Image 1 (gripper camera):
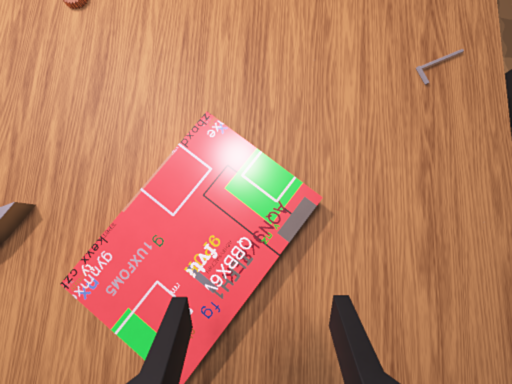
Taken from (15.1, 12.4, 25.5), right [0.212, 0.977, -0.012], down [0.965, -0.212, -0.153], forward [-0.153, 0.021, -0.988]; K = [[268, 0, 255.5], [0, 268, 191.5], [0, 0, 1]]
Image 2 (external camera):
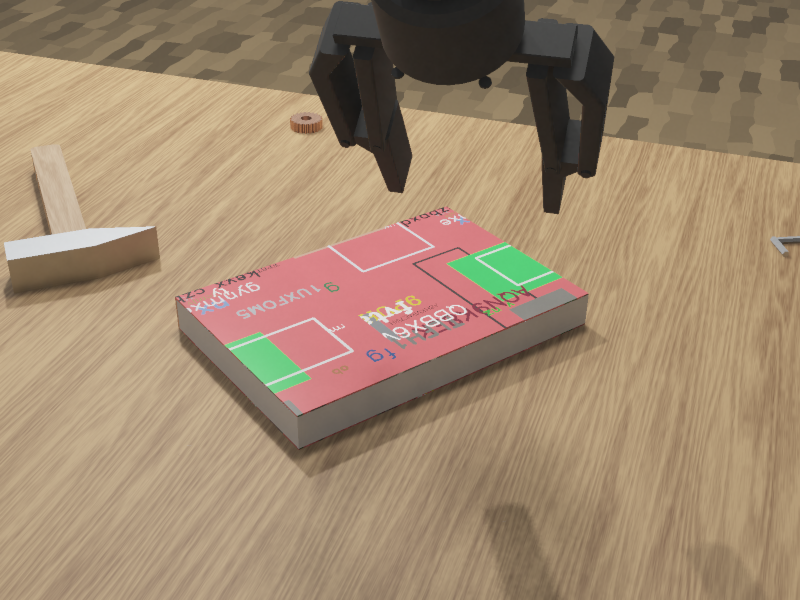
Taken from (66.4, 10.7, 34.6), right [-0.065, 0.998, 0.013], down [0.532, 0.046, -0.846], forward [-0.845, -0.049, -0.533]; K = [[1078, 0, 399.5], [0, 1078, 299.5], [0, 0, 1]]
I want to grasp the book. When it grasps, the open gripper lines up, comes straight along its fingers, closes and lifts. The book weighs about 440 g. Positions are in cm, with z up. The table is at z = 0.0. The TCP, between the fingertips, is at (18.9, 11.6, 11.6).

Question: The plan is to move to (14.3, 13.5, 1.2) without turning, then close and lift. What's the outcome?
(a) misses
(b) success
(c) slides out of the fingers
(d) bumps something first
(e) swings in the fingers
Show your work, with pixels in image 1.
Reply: Open fingertips: (230, 222) and (307, 221)
Their height above the table: 1.2 cm
Way in: a finger hits the book at (221, 245).
Answer: d

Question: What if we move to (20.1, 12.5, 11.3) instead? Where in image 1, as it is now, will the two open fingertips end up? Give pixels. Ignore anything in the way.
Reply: (212, 333) and (352, 332)

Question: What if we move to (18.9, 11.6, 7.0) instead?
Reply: (207, 292) and (312, 291)
